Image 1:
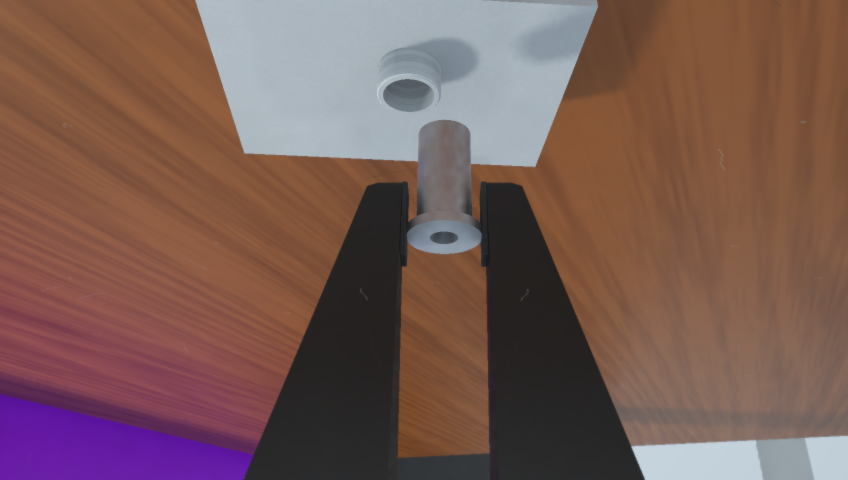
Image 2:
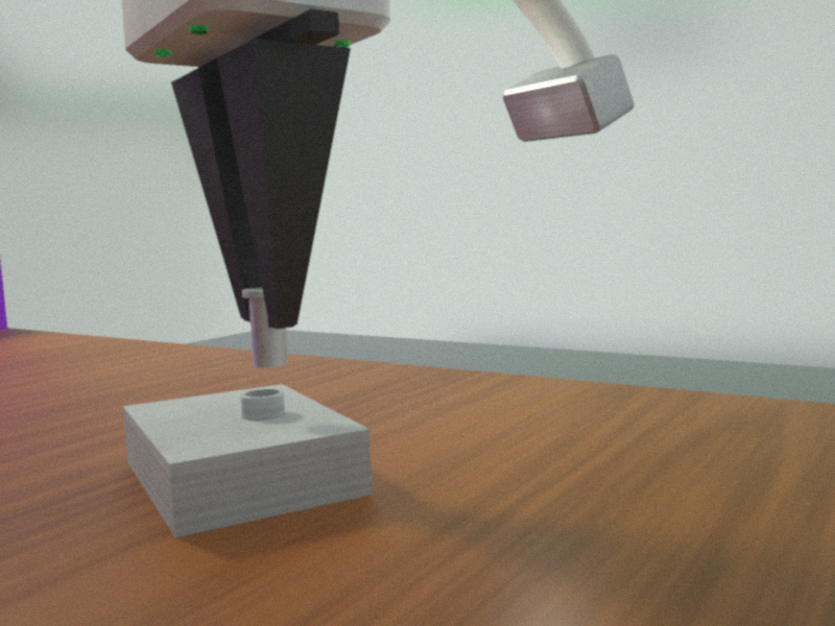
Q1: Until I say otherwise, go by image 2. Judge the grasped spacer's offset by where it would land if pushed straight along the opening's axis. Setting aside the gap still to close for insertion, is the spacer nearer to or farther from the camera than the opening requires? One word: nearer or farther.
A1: nearer
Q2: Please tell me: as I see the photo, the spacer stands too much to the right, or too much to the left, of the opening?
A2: Too much to the right
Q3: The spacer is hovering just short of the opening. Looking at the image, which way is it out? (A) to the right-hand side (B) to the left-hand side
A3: A
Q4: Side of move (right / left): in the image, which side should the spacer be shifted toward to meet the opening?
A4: Left
